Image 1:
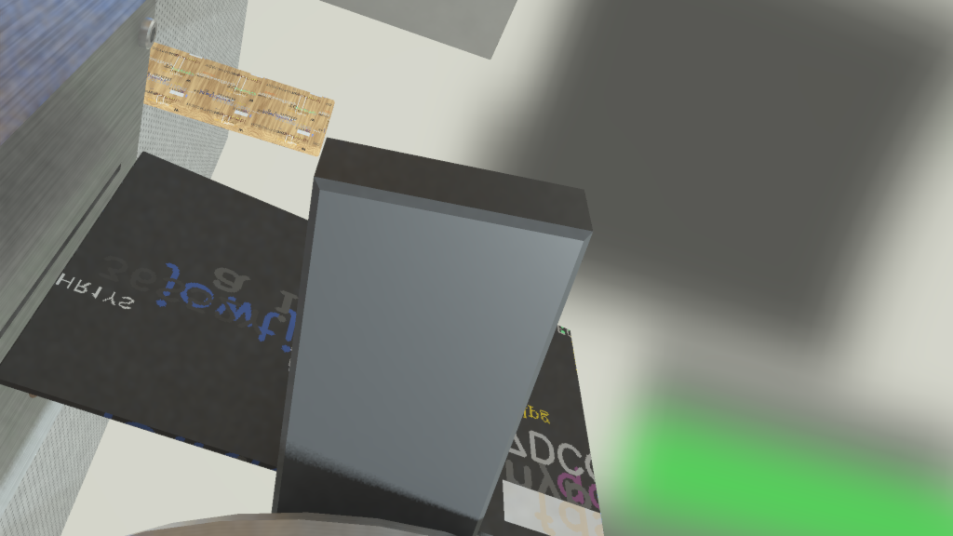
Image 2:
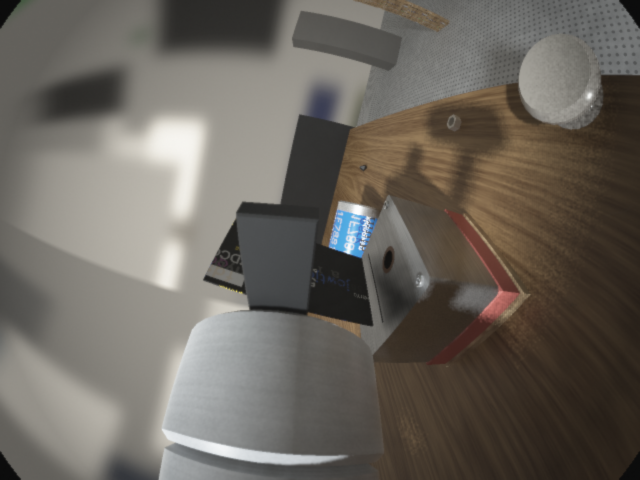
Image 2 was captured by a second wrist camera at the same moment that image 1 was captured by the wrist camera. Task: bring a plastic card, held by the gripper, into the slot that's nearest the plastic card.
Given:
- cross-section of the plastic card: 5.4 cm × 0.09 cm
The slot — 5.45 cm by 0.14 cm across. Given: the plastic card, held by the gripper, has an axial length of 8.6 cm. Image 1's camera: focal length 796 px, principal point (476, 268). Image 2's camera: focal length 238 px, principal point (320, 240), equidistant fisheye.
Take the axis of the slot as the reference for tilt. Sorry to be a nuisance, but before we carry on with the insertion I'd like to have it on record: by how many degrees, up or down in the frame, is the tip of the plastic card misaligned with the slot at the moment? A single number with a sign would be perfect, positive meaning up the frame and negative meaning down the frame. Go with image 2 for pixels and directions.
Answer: -6°
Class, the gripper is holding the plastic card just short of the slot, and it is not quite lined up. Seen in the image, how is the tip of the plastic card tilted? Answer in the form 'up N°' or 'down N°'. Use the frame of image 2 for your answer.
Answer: down 6°
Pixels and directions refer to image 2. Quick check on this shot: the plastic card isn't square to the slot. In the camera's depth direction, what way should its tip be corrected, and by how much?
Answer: Toward the camera, 6°
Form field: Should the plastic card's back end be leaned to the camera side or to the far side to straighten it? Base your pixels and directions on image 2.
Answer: The back end should be leaned 6° to the far side.
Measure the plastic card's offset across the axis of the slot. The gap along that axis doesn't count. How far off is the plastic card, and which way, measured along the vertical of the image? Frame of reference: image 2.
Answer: 3.2 mm toward the bottom
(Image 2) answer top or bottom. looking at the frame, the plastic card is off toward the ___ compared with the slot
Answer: bottom
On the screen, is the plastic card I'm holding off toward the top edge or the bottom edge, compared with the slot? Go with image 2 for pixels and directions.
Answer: bottom
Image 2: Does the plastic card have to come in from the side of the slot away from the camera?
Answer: Yes
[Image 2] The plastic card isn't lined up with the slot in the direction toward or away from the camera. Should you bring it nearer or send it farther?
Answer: Nearer
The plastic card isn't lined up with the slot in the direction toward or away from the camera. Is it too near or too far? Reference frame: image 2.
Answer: Too far
